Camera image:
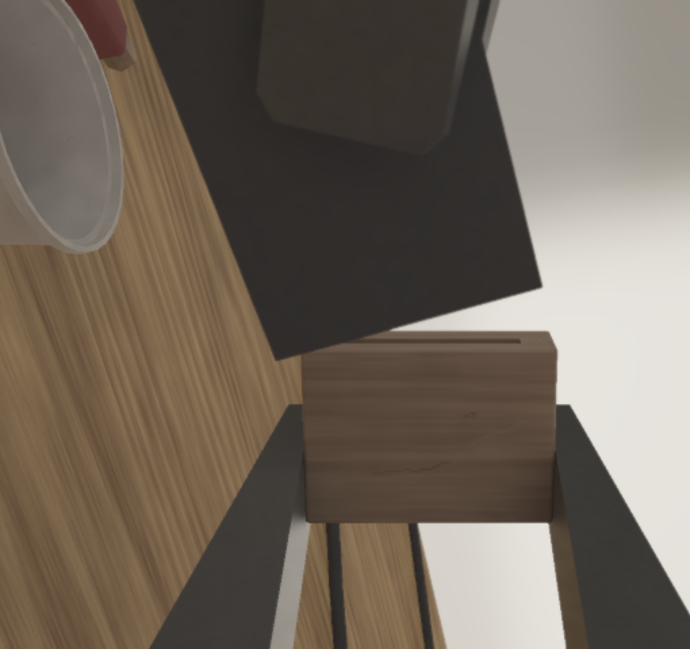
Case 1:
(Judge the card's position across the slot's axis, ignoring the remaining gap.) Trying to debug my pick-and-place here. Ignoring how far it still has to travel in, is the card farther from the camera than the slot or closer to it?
Closer

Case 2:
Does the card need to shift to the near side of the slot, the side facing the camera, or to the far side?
far

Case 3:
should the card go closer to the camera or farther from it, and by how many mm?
farther from the camera, 49 mm

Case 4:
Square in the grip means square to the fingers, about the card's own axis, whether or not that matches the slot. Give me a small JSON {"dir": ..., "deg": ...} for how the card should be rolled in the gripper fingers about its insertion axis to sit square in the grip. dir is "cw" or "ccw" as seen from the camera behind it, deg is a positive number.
{"dir": "cw", "deg": 9}

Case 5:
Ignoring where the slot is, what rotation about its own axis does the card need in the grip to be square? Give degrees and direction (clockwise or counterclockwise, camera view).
9° clockwise

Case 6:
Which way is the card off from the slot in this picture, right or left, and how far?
Left, 2 mm

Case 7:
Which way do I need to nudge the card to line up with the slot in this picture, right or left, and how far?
Right, 2 mm

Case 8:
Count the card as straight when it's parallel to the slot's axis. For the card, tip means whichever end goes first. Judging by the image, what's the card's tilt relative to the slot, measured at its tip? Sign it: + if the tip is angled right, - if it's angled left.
15°

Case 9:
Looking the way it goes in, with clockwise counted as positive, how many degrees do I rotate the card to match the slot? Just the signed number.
+2

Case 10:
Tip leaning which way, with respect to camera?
Away from the camera.

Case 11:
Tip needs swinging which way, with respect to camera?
Toward the camera.
